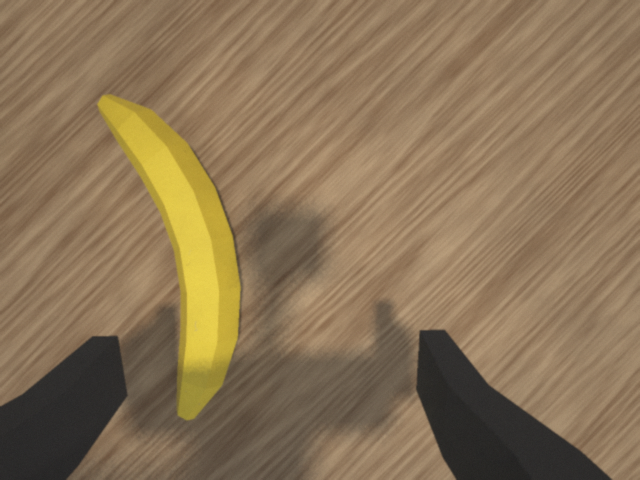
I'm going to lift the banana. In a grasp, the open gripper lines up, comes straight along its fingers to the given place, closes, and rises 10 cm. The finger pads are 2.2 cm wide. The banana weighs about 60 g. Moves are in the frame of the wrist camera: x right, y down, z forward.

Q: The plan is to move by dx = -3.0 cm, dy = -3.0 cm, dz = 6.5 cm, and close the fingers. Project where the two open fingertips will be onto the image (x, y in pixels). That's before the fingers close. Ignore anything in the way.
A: [127, 259] and [322, 256]

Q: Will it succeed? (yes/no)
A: yes

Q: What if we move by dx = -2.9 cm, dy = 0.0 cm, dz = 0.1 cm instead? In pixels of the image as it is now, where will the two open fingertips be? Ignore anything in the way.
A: [34, 365] and [326, 359]

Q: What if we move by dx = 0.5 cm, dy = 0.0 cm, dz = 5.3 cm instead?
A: [191, 329] and [399, 325]
